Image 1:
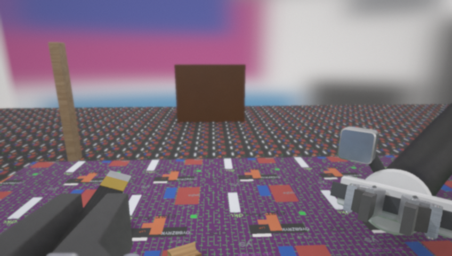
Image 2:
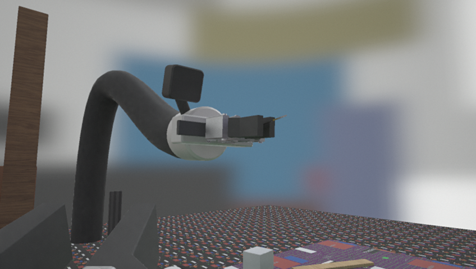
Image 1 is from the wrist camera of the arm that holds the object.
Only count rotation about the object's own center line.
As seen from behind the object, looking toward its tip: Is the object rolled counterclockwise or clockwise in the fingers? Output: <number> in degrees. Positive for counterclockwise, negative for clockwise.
-19

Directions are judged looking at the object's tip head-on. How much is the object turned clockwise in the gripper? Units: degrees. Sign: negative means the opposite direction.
-19

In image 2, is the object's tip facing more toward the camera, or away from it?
Toward

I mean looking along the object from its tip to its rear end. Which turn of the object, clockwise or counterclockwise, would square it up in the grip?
Clockwise

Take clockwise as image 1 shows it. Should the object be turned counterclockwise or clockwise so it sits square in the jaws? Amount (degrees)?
Counterclockwise, 19°

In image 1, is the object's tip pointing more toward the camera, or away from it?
Away
